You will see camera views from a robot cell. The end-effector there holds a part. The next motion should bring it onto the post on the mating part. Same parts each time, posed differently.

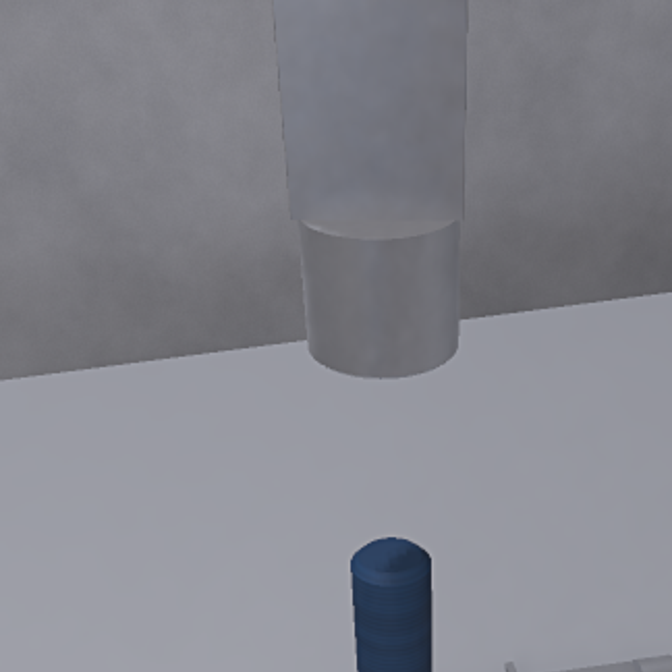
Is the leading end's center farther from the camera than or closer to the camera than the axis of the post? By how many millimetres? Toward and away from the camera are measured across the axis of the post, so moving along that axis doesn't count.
0.0 mm
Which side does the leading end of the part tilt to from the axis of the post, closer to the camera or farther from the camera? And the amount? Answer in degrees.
0 degrees
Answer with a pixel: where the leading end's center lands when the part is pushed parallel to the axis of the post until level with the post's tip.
(390, 554)
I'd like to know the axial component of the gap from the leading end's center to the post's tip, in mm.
21.5 mm

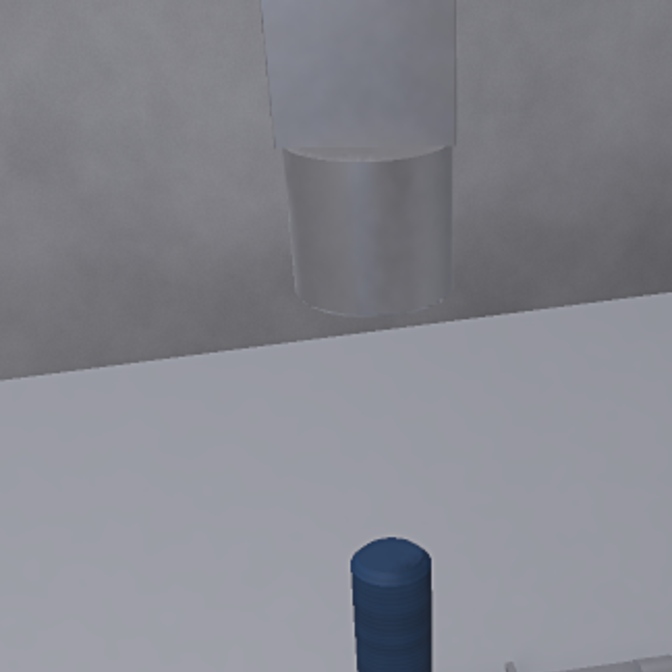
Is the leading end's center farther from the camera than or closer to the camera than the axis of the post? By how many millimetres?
Closer, 1.3 mm
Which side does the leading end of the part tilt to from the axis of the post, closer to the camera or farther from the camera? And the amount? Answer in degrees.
Closer, 2 degrees
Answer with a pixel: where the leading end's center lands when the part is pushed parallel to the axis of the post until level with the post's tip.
(385, 562)
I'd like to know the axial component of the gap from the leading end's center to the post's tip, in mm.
27.0 mm

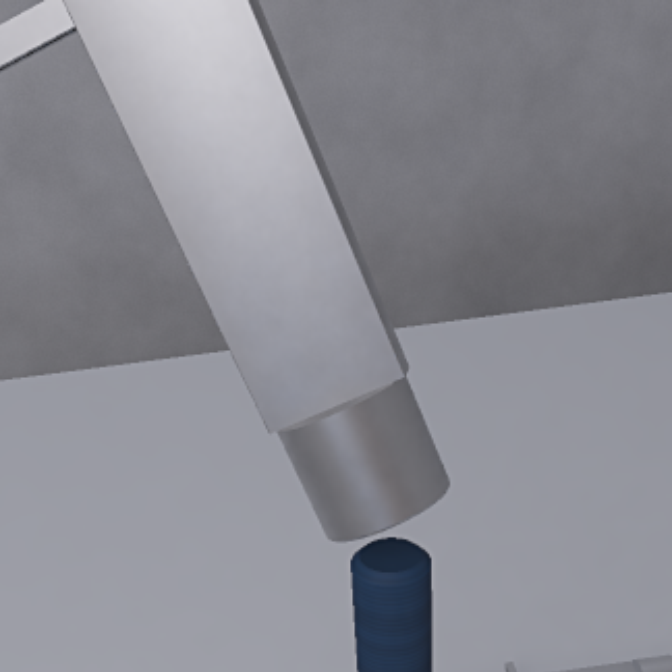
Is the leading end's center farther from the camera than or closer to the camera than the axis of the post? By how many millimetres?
0.0 mm
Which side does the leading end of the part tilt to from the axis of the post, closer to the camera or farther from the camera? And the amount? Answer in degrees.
Closer, 17 degrees
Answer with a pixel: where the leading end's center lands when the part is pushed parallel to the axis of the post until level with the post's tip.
(390, 554)
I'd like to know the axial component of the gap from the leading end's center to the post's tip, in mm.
4.9 mm

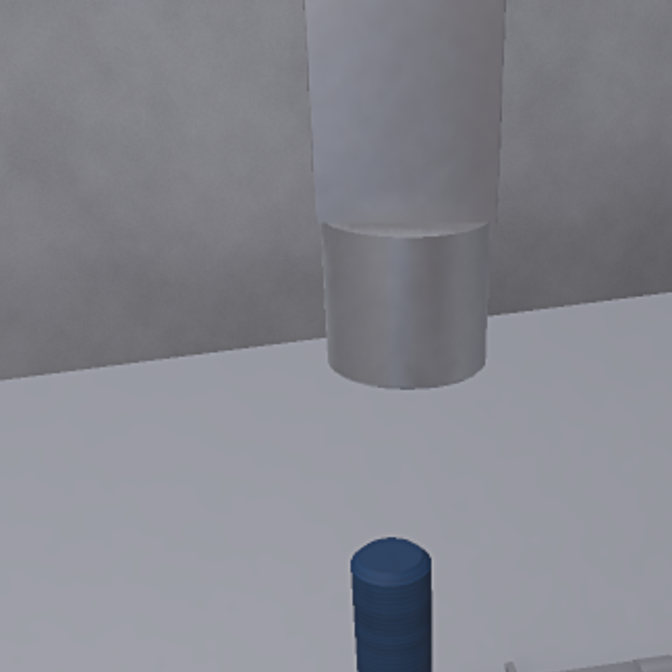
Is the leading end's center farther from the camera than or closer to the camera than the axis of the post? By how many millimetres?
Closer, 5.6 mm
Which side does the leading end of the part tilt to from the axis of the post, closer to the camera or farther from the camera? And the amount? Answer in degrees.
Closer, 6 degrees
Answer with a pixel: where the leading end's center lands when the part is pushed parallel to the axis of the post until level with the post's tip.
(411, 586)
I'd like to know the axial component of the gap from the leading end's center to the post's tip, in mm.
22.6 mm

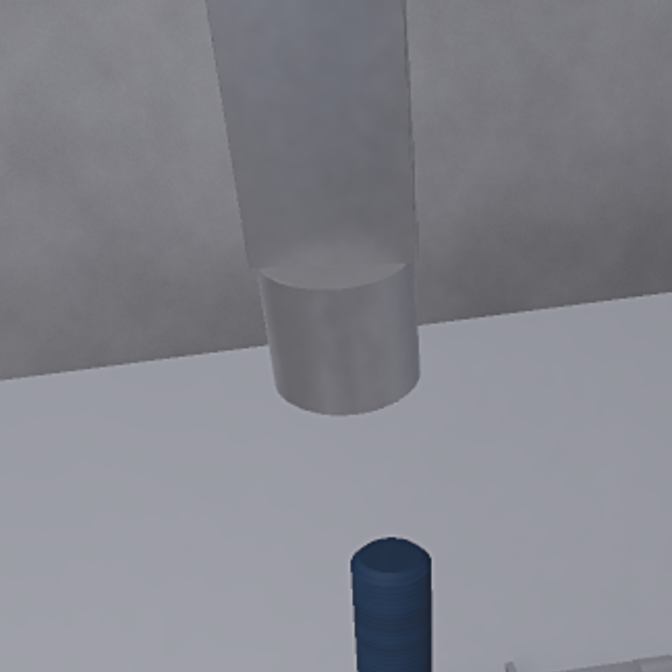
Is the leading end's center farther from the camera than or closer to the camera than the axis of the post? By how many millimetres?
Farther, 1.5 mm
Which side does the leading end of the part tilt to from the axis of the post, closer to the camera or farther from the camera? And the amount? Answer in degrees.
Farther, 4 degrees
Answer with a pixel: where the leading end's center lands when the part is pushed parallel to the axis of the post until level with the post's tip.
(357, 547)
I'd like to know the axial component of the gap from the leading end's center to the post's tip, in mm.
18.0 mm

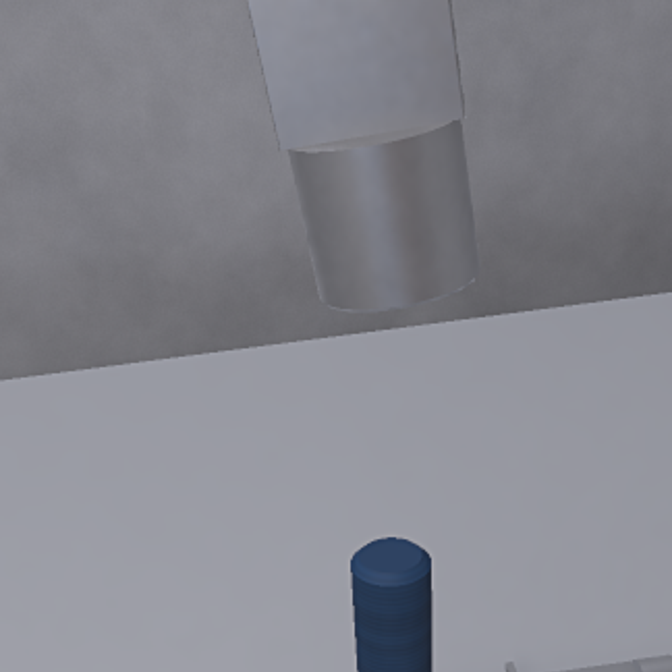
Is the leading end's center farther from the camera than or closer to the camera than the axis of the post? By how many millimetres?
Closer, 4.4 mm
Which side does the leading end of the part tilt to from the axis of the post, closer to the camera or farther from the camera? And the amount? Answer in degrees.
Closer, 6 degrees
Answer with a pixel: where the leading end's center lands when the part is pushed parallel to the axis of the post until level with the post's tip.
(407, 579)
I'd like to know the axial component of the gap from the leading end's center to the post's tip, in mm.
28.5 mm

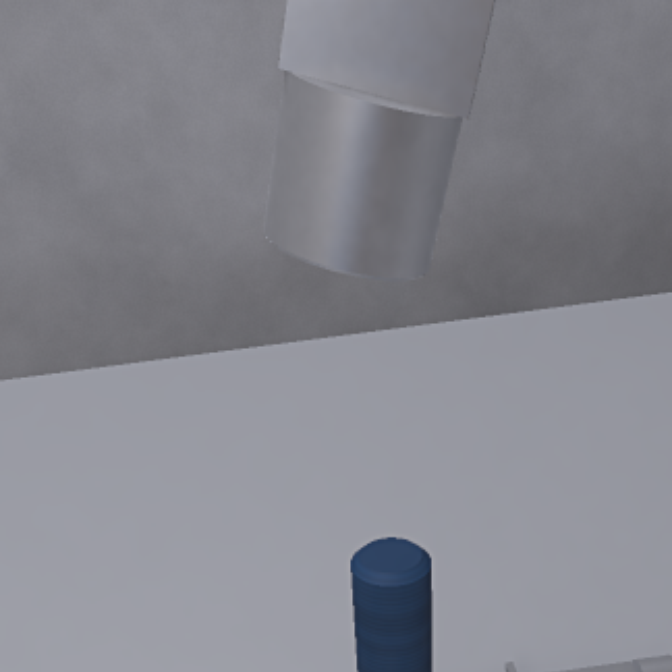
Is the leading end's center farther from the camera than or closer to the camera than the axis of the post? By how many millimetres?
Closer, 5.4 mm
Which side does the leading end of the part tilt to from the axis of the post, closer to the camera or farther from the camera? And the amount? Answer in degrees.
Closer, 5 degrees
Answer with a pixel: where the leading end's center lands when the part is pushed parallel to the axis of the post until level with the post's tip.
(365, 587)
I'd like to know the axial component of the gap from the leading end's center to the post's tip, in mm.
31.6 mm

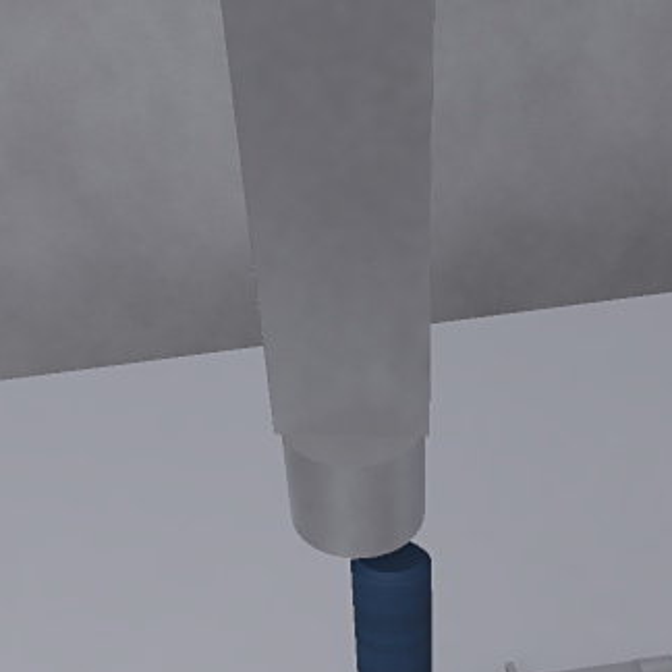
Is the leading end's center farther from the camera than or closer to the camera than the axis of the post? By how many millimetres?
Farther, 1.3 mm
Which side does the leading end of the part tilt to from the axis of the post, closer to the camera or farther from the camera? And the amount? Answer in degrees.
Farther, 11 degrees
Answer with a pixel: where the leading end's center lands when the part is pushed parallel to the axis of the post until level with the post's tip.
(360, 548)
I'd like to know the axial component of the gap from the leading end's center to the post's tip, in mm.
4.1 mm
